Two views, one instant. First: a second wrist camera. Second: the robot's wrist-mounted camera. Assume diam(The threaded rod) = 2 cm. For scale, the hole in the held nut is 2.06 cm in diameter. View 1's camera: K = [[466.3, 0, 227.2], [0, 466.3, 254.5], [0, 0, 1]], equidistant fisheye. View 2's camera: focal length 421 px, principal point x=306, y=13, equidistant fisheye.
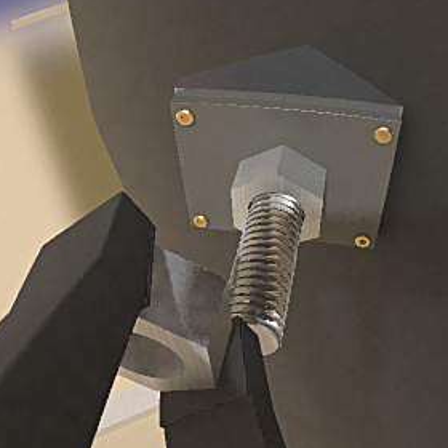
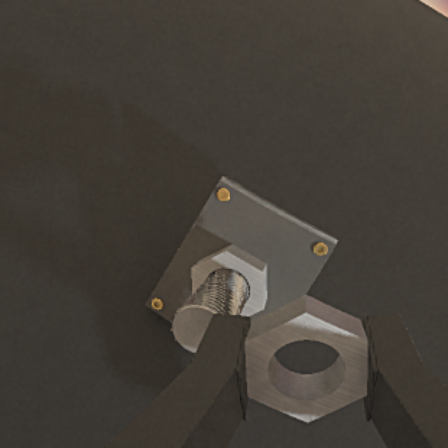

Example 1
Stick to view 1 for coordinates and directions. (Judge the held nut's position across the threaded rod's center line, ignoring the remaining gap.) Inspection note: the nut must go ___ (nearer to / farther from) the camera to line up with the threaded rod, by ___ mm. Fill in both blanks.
Farther from, 25 mm
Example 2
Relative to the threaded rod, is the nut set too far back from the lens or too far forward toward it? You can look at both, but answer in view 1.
Too far forward toward the lens, 25 mm.
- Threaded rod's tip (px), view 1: x=247, y=340
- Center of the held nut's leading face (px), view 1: x=163, y=293
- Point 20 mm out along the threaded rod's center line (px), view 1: x=232, y=403
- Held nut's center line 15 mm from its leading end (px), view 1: x=142, y=348
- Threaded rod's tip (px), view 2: x=198, y=331
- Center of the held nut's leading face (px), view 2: x=306, y=347
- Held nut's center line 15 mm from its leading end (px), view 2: x=306, y=368
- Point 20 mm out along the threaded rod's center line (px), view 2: x=182, y=354
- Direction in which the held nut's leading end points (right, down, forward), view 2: [0.00, 0.35, 0.94]
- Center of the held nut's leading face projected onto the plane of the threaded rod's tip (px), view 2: x=306, y=336
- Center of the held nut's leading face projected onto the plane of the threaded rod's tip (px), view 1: x=173, y=265
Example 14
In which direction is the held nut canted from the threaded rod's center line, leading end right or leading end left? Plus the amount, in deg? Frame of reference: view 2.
0°
